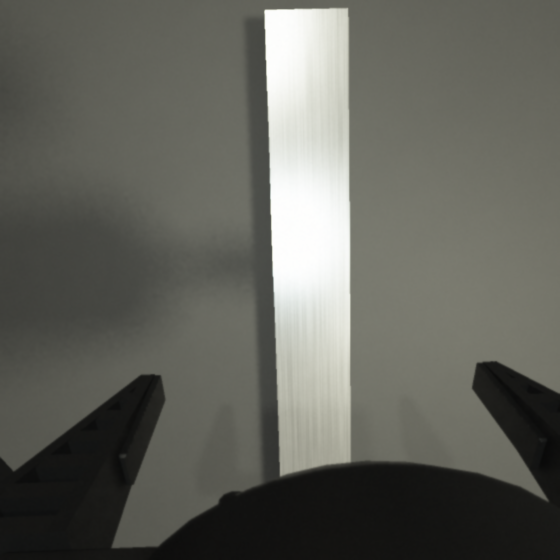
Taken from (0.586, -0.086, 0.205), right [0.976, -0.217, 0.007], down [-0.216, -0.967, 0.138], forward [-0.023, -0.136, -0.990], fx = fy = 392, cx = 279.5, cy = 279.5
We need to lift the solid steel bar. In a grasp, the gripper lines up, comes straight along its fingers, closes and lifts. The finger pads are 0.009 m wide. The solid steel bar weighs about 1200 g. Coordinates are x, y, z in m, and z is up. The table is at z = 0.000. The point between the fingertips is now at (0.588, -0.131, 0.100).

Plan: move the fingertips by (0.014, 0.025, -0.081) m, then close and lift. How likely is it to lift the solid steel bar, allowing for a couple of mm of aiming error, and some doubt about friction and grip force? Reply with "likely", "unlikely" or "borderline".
borderline
